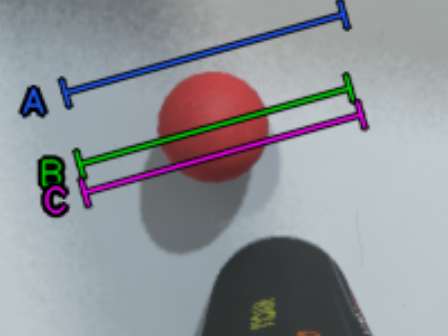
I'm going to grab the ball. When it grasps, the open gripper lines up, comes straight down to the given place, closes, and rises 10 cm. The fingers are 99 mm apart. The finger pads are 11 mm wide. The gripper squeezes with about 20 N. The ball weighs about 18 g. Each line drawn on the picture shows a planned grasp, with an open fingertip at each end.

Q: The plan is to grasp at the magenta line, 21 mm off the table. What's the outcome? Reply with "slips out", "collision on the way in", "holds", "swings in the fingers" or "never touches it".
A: holds
